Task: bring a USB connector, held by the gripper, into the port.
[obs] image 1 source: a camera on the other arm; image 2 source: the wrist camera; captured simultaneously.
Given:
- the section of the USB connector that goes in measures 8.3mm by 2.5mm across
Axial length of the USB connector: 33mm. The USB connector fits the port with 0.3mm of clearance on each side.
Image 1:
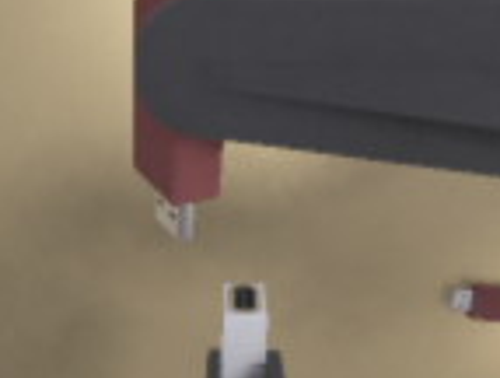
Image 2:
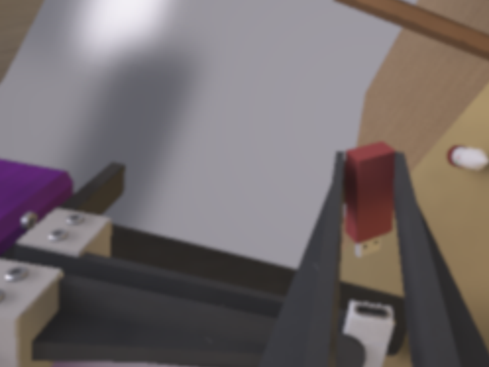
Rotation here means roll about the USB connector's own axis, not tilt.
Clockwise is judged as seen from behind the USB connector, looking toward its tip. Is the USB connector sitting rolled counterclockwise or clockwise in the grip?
counterclockwise
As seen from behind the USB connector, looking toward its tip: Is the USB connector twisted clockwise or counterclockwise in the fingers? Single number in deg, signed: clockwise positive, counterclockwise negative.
-30
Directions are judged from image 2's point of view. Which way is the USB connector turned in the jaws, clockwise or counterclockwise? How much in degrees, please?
counterclockwise, 30°
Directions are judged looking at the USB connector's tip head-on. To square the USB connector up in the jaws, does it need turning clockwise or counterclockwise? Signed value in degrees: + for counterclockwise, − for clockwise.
30
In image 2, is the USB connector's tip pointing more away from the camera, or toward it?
away
